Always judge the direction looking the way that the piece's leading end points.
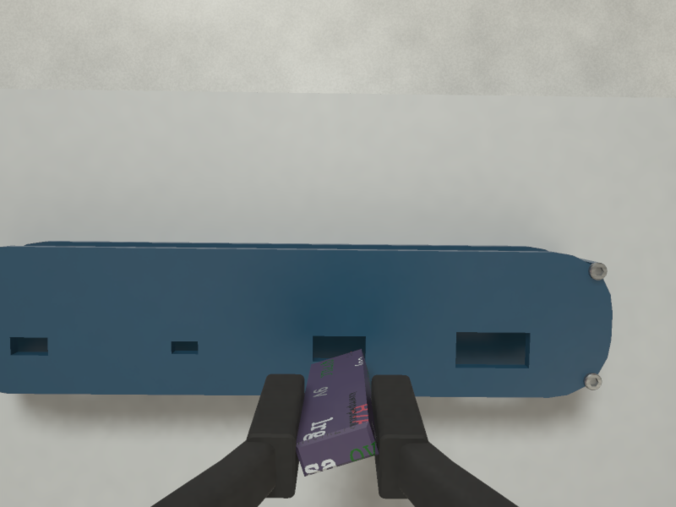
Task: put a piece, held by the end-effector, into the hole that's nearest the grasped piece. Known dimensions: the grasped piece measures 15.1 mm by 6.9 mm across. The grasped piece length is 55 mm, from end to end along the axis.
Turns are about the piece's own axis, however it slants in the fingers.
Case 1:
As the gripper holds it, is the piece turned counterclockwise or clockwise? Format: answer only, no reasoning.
Counterclockwise
